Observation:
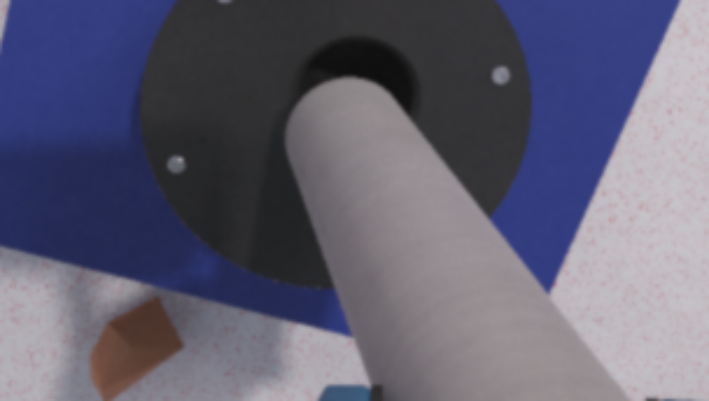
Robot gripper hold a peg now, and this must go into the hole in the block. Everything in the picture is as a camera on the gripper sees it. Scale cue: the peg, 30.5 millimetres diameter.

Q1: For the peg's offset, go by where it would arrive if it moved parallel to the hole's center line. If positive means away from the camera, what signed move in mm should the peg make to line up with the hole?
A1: -3.3 mm
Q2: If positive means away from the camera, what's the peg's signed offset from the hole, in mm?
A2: +3.3 mm
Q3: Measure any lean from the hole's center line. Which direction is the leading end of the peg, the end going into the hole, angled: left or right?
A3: left
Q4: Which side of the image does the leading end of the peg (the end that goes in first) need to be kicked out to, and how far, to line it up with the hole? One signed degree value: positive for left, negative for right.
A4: -9.7°
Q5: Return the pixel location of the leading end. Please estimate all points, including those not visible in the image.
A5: [345, 135]
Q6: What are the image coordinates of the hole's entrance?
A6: [355, 98]
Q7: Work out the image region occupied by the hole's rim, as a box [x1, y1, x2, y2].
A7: [297, 42, 414, 151]
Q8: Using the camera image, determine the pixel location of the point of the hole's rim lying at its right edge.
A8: [414, 91]
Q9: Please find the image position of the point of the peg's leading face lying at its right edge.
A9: [403, 124]
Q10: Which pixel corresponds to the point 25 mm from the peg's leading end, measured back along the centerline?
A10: [369, 178]
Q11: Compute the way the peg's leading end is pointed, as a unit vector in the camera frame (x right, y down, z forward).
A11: [-0.17, -0.27, 0.95]
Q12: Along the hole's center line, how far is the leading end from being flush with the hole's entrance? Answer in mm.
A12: 16.4 mm
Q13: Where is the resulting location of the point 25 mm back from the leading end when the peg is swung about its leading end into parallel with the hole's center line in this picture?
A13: [350, 180]
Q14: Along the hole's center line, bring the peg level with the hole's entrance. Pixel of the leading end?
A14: [342, 111]
